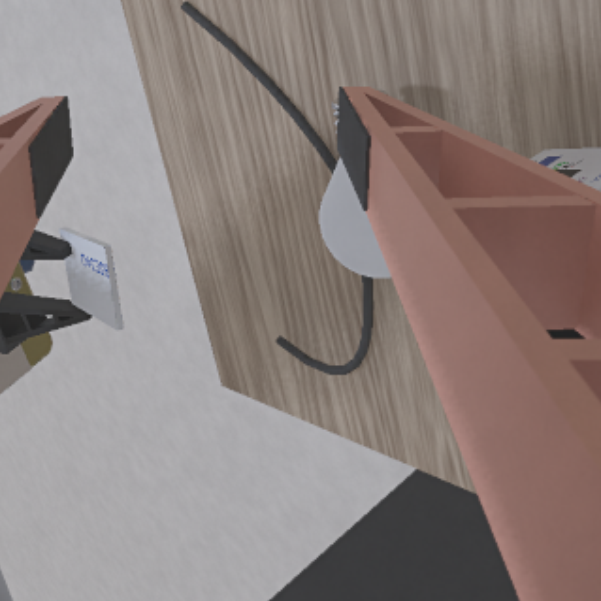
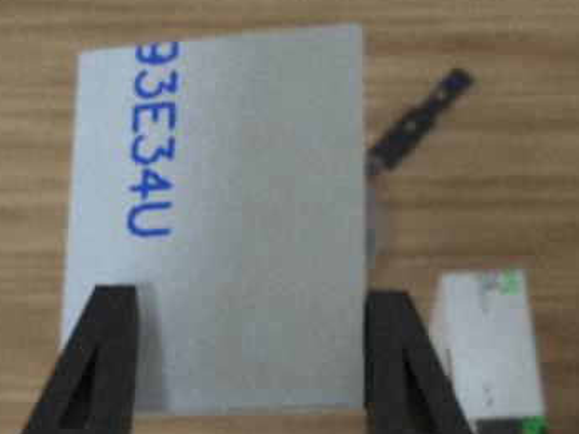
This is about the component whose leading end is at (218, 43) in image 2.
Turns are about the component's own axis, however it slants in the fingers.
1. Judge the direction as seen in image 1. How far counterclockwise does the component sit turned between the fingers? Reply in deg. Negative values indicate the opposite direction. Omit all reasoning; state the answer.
-12
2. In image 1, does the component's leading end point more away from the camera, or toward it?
Toward
